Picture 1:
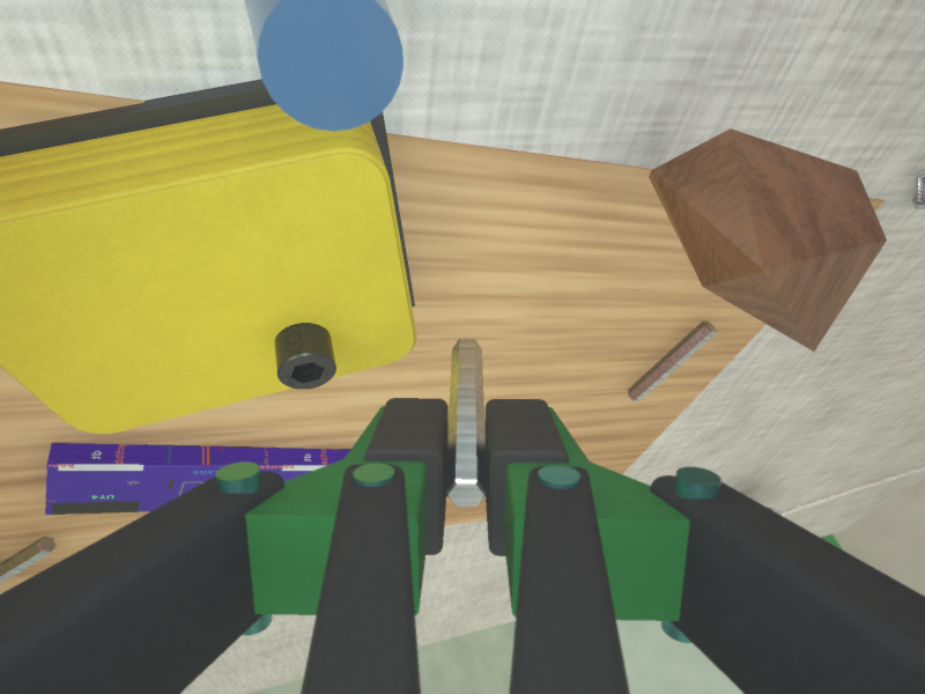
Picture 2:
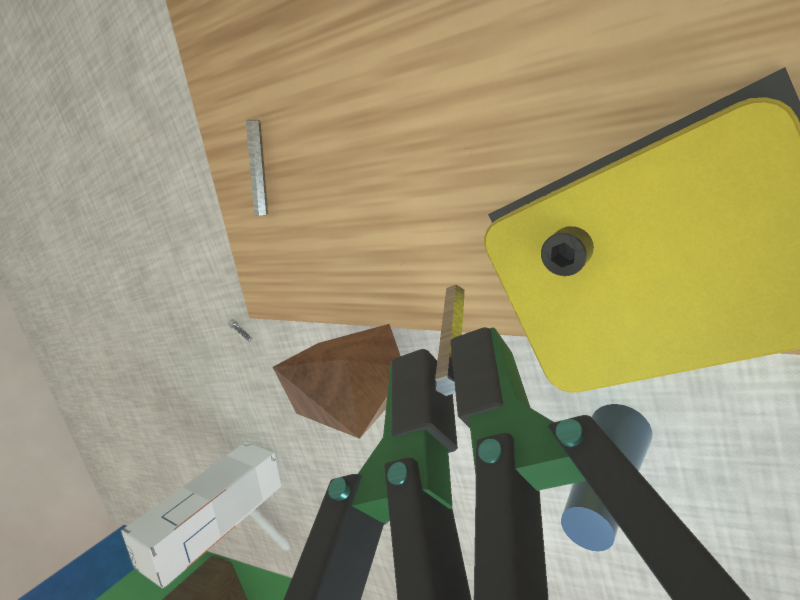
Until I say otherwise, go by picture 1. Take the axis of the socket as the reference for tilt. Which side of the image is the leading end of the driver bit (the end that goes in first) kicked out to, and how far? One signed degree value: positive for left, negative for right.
-14°
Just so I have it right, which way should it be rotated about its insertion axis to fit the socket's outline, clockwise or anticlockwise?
Anticlockwise
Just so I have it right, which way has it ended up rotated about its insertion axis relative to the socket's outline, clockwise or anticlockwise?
Clockwise
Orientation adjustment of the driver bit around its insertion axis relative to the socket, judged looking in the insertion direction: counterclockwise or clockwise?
counterclockwise
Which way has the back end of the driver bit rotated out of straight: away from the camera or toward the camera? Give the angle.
Toward the camera, 21°
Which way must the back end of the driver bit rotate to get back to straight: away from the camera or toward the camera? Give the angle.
Away from the camera, 21°
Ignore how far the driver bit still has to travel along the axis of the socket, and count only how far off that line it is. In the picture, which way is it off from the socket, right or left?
right
